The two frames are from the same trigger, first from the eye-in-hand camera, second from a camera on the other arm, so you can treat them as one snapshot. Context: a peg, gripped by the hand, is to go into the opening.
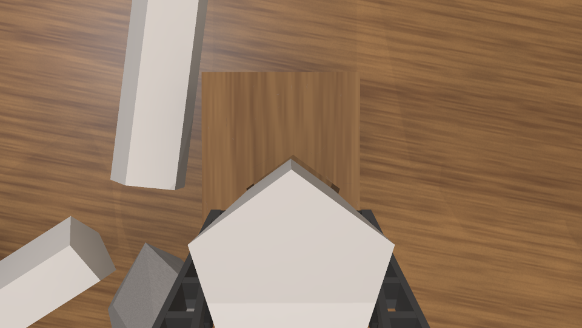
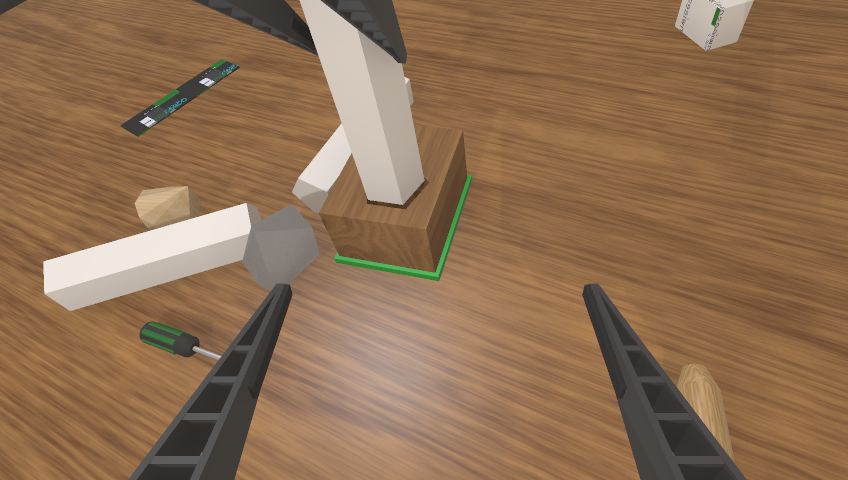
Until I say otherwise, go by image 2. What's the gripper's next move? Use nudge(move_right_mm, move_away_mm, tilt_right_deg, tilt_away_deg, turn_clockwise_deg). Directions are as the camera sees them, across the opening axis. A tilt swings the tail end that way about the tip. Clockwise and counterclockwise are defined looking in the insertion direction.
nudge(0.6, -0.9, 0, 0, 0)
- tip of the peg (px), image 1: (290, 203)
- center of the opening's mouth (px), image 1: (293, 203)
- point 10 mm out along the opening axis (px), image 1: (293, 206)
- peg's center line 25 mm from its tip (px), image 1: (290, 209)
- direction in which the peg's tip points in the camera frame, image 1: [0.00, -0.02, 1.00]
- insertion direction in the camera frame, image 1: [0.00, -0.02, 1.00]
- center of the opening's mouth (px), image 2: (395, 185)
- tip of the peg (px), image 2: (393, 183)
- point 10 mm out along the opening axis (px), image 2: (392, 174)
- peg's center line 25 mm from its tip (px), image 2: (385, 154)
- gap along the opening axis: 1.2 mm
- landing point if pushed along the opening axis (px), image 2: (394, 185)
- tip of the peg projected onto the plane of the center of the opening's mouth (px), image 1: (290, 202)
